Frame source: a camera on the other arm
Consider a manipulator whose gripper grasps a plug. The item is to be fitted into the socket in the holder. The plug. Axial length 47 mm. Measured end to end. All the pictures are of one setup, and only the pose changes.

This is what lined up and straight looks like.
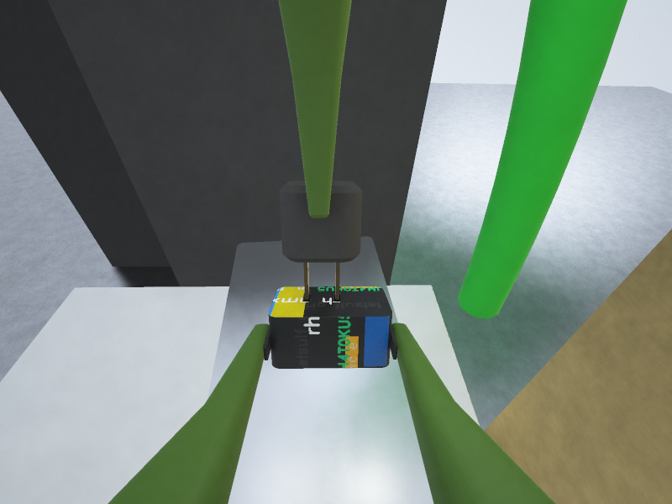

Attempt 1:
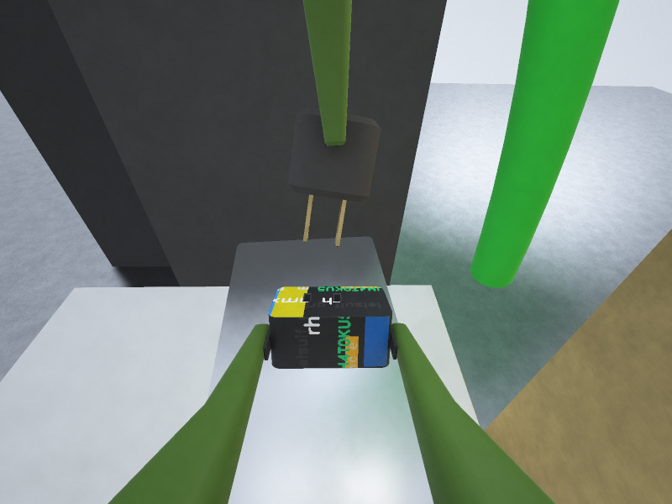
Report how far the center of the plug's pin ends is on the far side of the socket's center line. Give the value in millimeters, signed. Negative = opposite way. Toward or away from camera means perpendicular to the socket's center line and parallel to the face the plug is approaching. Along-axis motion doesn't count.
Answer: 0
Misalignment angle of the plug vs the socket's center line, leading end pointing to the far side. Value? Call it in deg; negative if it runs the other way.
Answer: -4
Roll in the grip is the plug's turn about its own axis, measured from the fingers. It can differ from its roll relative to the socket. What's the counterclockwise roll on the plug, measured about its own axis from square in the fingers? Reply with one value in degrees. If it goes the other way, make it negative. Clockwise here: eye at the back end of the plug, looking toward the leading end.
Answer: +1
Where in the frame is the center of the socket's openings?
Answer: [322, 297]
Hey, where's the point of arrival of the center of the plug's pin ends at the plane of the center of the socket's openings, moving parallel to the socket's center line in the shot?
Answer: [321, 297]

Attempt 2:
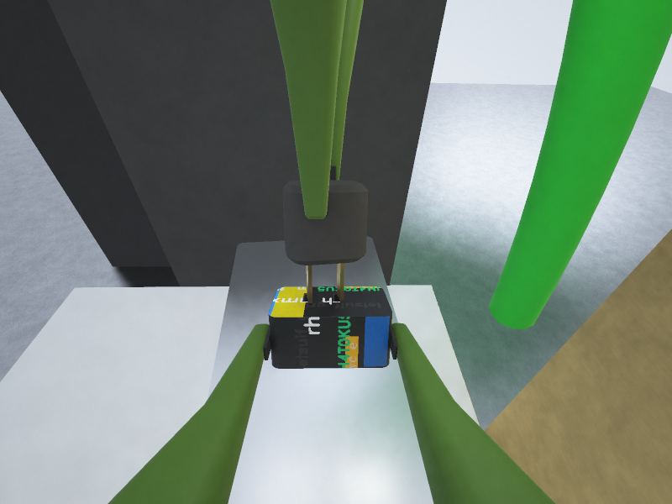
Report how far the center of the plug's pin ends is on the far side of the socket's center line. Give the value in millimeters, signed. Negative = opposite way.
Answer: -3
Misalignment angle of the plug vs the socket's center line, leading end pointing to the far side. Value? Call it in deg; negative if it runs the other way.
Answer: 0
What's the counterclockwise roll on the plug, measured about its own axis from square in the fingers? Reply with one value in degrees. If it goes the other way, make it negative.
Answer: +17
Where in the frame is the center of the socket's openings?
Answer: [322, 297]
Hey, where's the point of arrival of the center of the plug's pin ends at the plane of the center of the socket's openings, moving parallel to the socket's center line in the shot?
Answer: [325, 300]

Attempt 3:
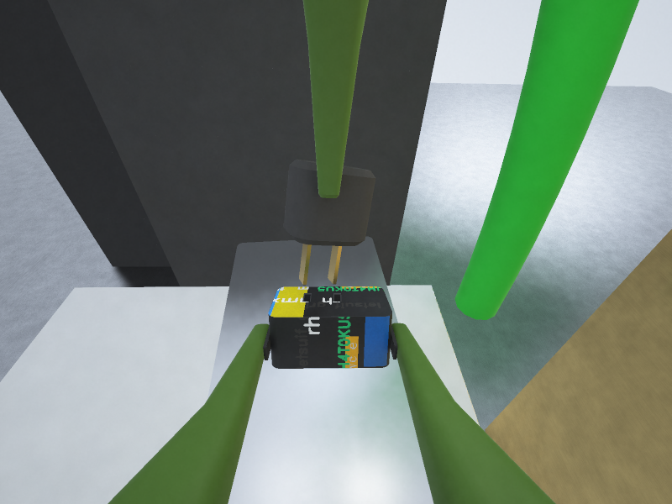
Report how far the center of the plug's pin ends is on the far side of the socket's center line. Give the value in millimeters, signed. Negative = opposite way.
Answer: -1
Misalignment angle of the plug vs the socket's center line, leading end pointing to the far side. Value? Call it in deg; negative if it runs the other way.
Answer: 0
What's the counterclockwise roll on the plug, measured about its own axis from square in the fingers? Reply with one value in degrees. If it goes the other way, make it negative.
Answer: +20
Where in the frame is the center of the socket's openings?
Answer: [322, 297]
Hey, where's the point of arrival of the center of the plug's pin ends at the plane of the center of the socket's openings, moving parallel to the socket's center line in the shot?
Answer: [317, 297]
